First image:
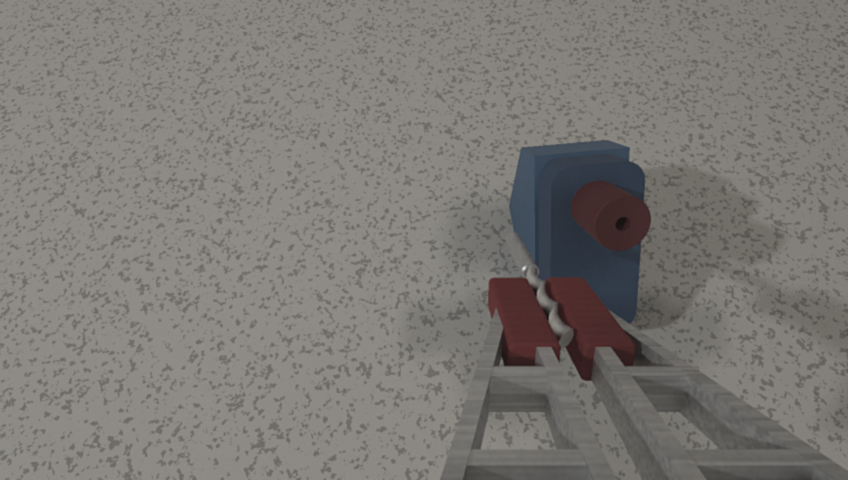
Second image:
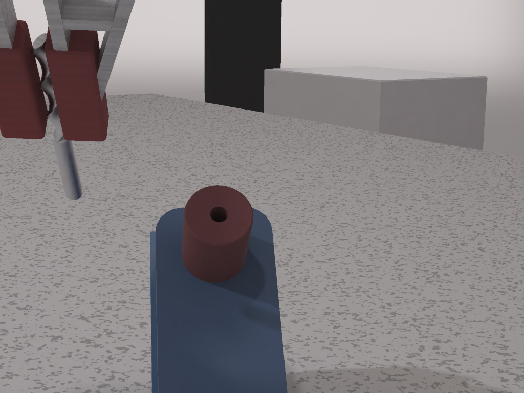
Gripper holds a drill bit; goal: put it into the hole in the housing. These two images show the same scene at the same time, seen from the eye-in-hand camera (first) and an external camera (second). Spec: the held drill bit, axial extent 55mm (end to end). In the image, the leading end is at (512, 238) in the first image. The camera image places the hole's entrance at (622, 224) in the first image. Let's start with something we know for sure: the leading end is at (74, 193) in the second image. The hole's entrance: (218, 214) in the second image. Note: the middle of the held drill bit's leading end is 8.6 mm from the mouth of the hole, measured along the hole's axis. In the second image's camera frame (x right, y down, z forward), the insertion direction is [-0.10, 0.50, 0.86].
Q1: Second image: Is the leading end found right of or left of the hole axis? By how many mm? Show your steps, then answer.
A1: Leading end at (74, 193), hole at (218, 214)
Gap along the axis ≈ 8.6 mm
Pushed straight in, it lands at (76, 211)
Its miss has a component of 142.1 px left
Scale that way ≈ 4.04 px/mm
Offset = 142.1 / 4.04 = 35.2 mm
Final answer: Left, 35.2 mm

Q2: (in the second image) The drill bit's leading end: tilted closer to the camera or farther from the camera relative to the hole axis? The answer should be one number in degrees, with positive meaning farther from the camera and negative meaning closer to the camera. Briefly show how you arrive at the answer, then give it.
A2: If it were straight, the drill bit would be seen about 31° from end-on
It's seen about 32° from end-on
Its rear end leans 32 - 31 = 1° farther from the camera, so its leading end points closer to the camera
Final answer: -1

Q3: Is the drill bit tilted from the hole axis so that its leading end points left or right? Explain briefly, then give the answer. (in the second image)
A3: Leading end at (74, 193)
50 mm back along its center line: (44, 59)
If it were straight, that would be at (54, 60)
The difference has a component of 10.1 px left
At about 5.34 px/mm, that's 10.1 / 5.34 = 1.9 mm
Its rear end leans asin(1.9 / 50) = 2° that way, so its leading end points right
Final answer: Right
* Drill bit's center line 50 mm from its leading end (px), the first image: (557, 324)
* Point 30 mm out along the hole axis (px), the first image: (674, 260)
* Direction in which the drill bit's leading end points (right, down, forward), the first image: [0.00, -0.32, 0.95]
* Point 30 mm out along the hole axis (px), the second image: (227, 148)
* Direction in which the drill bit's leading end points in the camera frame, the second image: [-0.06, 0.51, 0.86]
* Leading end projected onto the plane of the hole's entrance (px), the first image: (506, 229)

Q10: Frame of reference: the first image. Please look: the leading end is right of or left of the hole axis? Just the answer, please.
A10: Left

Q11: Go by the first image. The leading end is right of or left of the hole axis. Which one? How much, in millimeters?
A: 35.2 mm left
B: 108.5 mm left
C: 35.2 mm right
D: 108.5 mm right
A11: A
